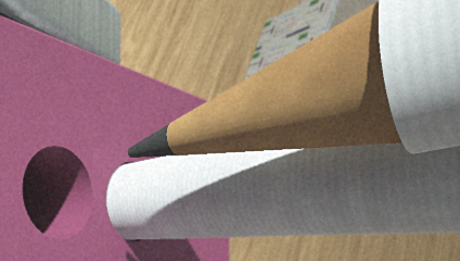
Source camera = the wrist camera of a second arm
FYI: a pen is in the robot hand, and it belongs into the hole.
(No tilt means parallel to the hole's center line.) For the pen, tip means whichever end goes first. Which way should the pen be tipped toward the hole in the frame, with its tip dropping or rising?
rising
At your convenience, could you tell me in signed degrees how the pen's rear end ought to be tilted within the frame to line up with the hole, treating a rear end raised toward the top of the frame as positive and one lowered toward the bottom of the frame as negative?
-3°
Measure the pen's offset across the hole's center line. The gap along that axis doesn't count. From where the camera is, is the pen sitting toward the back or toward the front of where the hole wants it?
back
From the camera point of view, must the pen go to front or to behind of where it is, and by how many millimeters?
To front, 2 mm
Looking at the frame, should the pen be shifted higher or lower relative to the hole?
Lower
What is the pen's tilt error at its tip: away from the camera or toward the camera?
The tip is off by 2° toward the camera.
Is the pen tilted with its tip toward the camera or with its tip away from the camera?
It's tilted 2° with its tip toward the camera.
